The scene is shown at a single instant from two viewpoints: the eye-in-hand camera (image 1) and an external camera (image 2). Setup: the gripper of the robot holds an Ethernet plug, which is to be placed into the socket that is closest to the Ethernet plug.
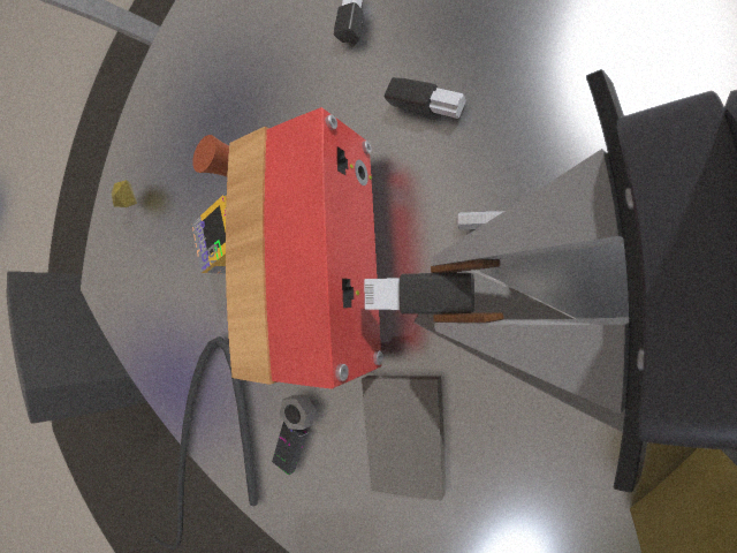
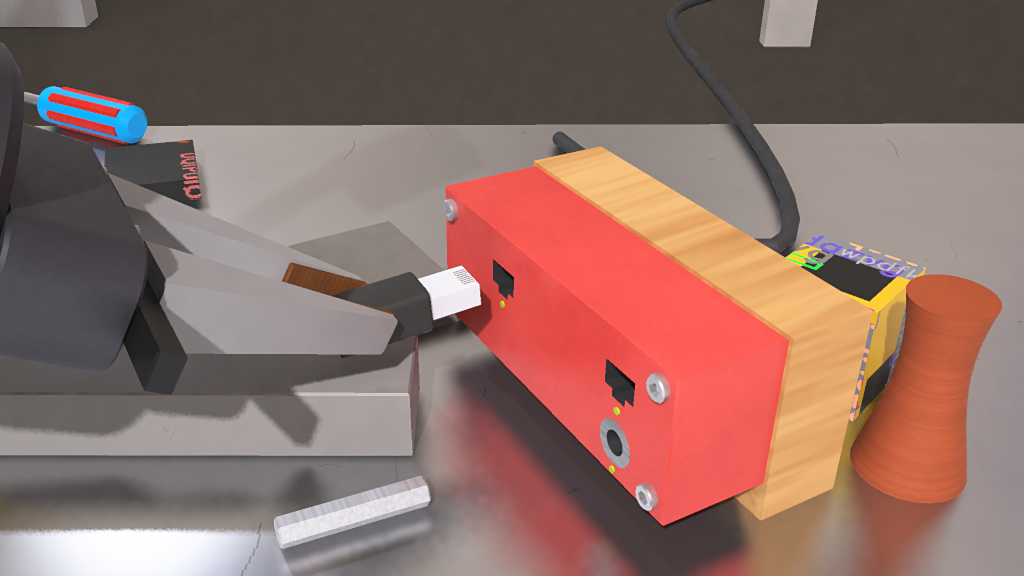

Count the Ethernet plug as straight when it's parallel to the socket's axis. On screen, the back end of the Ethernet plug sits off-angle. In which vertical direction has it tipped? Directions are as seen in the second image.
Down
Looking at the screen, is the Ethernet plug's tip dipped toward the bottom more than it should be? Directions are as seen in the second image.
No
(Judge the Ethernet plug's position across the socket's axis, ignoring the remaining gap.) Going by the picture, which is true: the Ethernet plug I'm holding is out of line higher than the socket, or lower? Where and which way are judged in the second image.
higher
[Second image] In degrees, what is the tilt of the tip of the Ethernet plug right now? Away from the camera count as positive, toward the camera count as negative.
-5°
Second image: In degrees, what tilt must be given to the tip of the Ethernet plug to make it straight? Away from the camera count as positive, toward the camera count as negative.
+5°
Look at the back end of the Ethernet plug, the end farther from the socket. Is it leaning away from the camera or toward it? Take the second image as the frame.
Away
